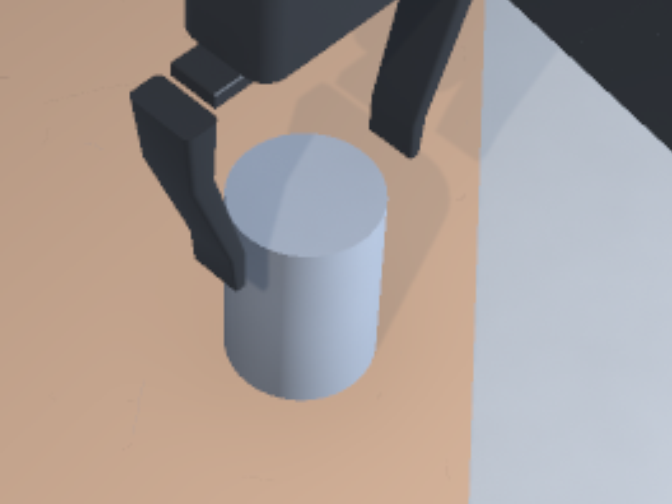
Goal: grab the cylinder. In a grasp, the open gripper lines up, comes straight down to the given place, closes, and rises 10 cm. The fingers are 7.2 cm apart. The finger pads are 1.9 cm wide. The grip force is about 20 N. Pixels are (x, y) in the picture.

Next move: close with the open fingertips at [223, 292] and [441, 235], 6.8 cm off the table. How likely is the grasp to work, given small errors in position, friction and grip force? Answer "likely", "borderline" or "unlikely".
borderline
